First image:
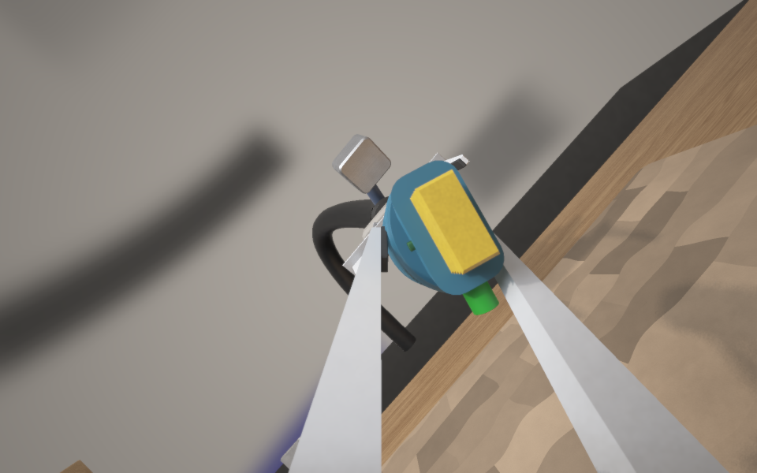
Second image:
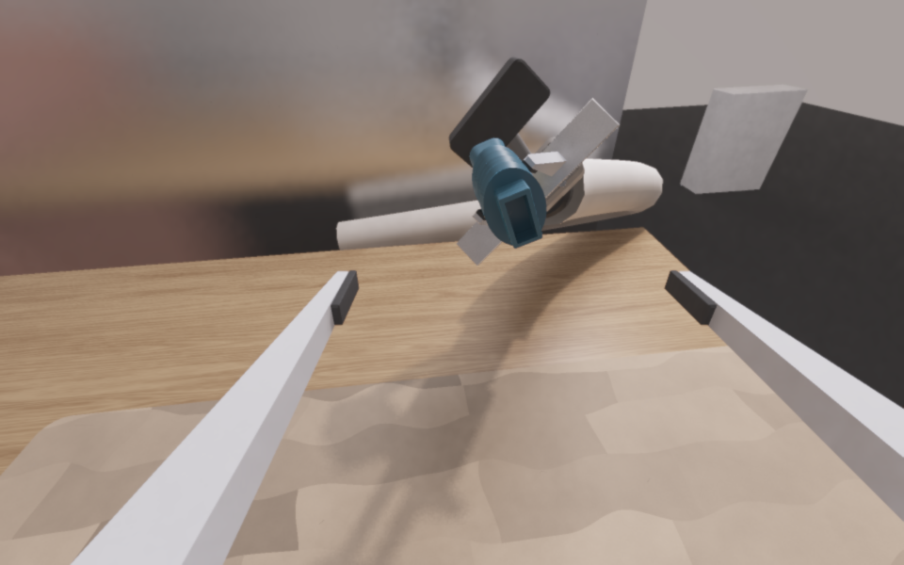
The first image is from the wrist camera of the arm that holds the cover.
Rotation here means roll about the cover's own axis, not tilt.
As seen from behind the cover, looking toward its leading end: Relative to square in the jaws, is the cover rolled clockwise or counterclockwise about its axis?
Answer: Counterclockwise

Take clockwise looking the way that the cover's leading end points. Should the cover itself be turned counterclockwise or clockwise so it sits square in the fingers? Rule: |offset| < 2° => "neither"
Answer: Clockwise

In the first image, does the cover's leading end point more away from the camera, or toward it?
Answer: Away
